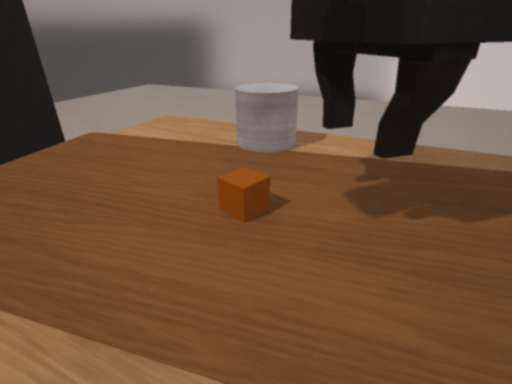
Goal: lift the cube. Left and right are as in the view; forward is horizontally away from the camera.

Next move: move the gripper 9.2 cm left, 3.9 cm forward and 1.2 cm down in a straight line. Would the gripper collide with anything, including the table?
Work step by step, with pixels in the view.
Path of the gripper's tip: (361, 138) to (213, 139)
Height above the table: 4.9 cm to 3.7 cm
Nothing is in the way.
Answer: No
